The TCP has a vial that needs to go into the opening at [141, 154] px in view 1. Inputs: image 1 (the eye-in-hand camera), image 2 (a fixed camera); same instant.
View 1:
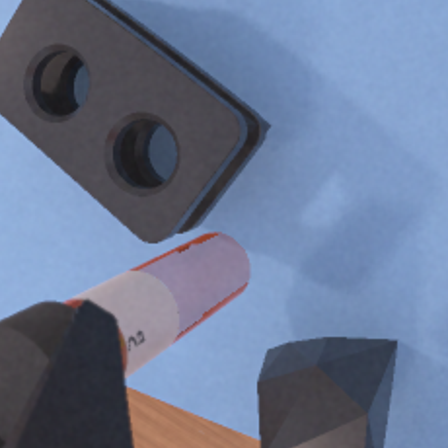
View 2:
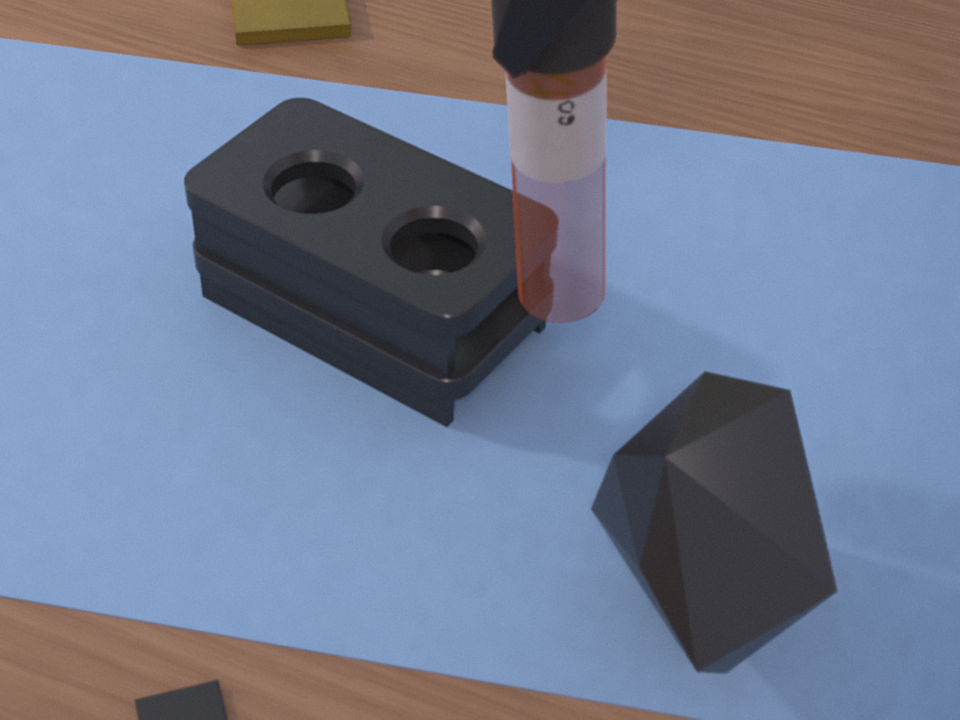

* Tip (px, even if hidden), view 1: (218, 266)
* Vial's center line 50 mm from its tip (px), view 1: (122, 324)
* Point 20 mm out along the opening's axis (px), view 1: (108, 157)
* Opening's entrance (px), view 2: (433, 239)
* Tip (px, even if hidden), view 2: (562, 293)
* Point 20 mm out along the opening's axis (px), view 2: (434, 173)
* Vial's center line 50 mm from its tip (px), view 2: (557, 122)
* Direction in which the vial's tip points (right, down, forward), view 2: [0.06, 0.65, 0.75]
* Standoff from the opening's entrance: 9.3 mm
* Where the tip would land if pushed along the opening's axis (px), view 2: (559, 323)
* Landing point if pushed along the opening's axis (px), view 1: (229, 260)

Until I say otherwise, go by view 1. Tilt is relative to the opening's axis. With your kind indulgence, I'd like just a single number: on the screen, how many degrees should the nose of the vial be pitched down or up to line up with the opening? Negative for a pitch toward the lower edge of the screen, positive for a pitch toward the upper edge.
-2.3°

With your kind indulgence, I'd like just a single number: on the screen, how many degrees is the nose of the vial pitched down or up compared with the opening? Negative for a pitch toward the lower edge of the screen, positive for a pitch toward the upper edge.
+2.3°

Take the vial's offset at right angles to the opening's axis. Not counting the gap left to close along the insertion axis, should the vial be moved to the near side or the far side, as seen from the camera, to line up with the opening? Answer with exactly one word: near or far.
far

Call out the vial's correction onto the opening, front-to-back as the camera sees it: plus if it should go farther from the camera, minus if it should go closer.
+17.8 mm

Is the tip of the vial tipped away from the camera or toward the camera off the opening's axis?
Toward
